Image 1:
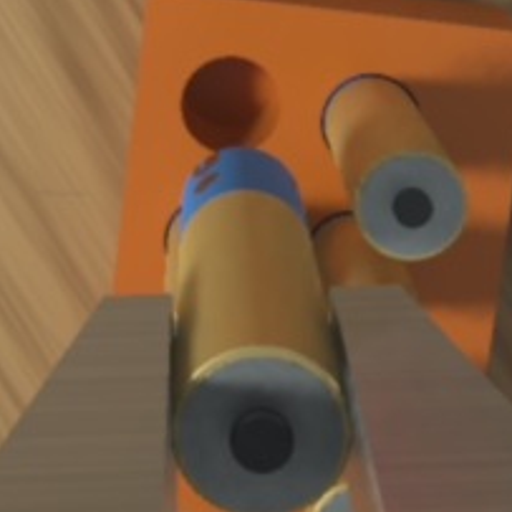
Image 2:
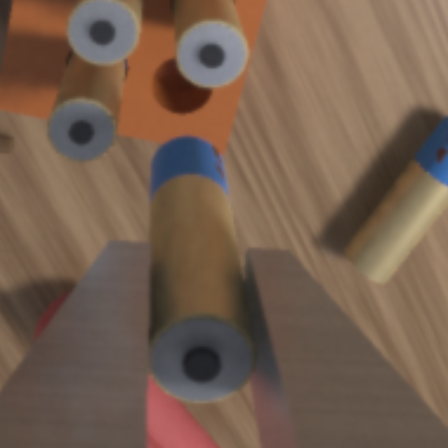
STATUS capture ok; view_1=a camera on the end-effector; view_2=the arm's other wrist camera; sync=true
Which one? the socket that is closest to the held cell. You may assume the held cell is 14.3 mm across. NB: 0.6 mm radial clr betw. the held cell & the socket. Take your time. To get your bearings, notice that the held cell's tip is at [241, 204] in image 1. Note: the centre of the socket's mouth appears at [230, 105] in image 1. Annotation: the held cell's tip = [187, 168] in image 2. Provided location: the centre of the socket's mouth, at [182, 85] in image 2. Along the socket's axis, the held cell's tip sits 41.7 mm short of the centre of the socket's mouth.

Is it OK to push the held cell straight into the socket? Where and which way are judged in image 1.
Yes. It's lined up and straight, so guide it straight in.
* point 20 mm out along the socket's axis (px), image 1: [234, 146]
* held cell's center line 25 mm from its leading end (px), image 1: [249, 295]
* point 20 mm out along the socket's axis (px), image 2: [184, 120]
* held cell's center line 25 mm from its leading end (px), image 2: [192, 245]
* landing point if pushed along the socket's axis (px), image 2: [181, 85]
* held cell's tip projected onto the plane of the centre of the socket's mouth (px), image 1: [231, 106]
